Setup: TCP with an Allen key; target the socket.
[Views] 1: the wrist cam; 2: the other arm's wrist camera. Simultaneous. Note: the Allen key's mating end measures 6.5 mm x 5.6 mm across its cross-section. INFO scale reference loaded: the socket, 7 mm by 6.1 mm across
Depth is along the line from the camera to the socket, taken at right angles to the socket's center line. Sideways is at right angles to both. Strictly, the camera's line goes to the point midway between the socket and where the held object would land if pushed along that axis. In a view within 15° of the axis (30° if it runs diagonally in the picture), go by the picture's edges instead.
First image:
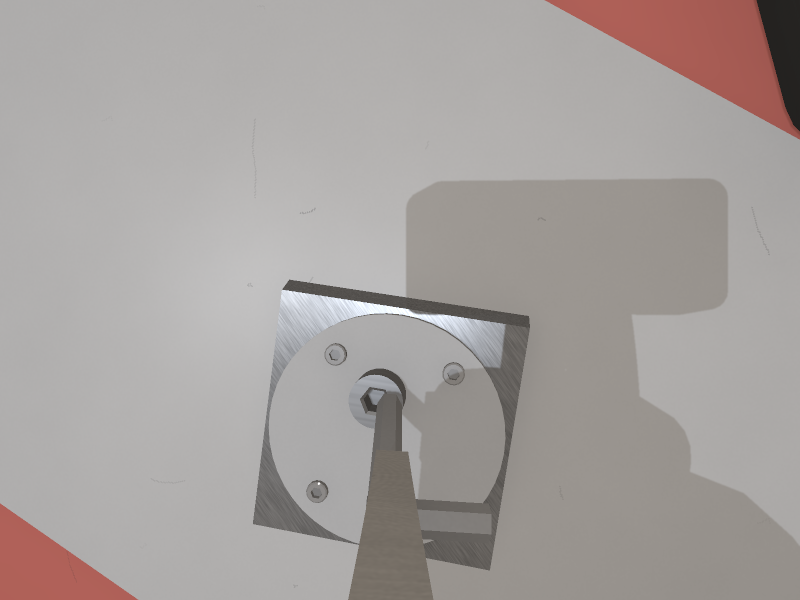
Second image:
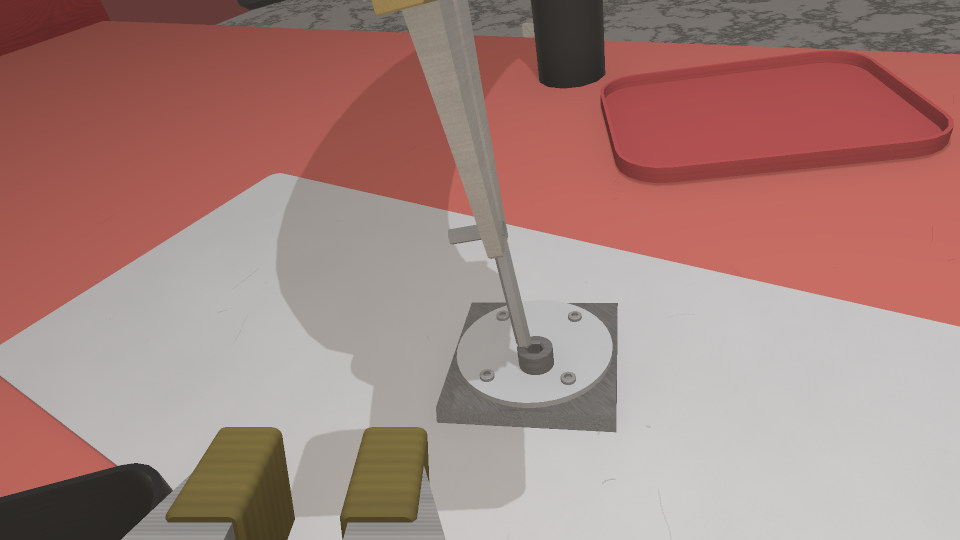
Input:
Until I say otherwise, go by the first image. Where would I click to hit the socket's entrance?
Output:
(375, 401)
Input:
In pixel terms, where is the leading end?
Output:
(389, 403)
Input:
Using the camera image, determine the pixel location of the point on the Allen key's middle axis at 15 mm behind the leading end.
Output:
(388, 427)
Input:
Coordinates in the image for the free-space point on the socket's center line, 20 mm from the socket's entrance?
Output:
(362, 423)
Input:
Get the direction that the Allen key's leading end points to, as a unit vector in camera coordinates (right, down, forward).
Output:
[0.00, -0.20, 0.98]
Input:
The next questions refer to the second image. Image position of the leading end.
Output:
(524, 343)
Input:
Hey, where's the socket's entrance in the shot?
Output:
(534, 347)
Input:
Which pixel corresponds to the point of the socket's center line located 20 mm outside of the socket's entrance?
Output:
(530, 309)
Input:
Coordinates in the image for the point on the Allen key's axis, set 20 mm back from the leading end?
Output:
(514, 302)
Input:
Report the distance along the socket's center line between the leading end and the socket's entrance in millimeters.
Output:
2.8 mm
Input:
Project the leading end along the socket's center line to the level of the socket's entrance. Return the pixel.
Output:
(524, 348)
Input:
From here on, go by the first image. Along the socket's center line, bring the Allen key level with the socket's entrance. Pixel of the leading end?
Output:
(390, 400)
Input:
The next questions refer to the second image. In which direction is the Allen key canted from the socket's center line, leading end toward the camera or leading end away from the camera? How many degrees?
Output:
8 degrees toward
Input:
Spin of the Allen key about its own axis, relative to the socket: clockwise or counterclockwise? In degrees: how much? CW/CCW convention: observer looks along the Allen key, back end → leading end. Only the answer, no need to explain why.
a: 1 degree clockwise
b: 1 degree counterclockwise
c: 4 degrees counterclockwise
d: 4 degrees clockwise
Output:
c
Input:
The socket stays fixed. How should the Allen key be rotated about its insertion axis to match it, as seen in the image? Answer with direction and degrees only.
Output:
clockwise 4 degrees
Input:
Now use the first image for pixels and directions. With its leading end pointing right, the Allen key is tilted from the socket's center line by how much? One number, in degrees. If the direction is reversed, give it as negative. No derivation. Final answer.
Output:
-9
